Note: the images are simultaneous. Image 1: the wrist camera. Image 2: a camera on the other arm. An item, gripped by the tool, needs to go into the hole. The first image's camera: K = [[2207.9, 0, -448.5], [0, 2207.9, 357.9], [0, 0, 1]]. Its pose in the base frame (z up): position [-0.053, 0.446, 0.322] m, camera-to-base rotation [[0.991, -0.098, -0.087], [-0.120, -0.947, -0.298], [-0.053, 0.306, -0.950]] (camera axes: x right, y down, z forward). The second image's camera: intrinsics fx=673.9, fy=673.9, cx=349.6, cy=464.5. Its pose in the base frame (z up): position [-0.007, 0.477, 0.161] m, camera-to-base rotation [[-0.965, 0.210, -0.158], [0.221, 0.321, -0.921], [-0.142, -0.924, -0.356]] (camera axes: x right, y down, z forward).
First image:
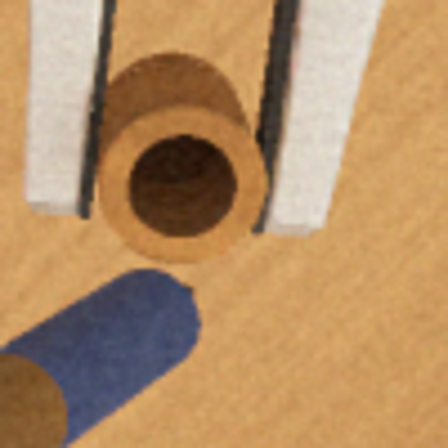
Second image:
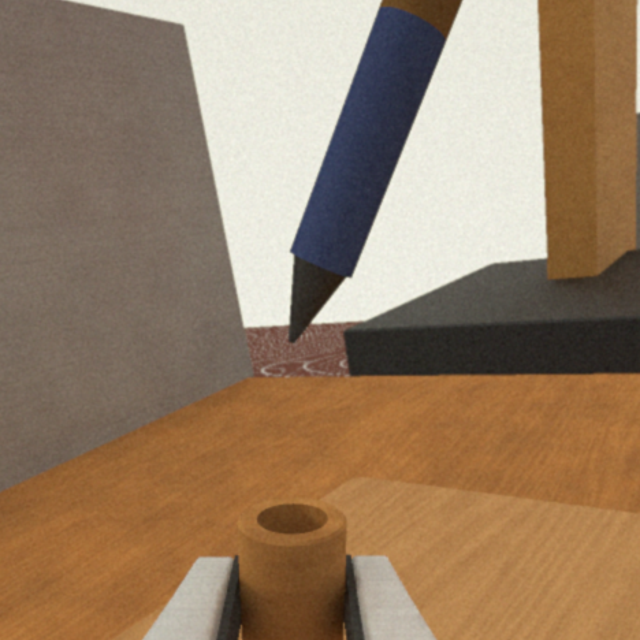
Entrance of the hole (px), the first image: (181, 187)
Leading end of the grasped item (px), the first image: (190, 291)
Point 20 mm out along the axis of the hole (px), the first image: (192, 239)
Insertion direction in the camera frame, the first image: [0.22, -0.29, 0.93]
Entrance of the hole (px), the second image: (292, 518)
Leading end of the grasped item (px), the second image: (291, 342)
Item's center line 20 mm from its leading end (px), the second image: (350, 187)
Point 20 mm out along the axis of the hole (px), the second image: (291, 373)
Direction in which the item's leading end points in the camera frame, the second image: [-0.38, 0.88, 0.29]
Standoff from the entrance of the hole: 23.2 mm
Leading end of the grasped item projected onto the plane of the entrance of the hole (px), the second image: (292, 507)
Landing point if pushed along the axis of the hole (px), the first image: (178, 225)
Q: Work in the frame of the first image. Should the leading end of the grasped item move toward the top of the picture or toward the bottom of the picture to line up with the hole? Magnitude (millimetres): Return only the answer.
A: 3.6 mm up
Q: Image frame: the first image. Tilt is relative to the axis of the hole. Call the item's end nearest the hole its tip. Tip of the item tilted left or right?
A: Right
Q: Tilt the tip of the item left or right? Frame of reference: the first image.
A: Left
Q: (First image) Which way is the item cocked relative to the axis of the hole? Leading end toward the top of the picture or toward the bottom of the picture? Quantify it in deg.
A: 0°
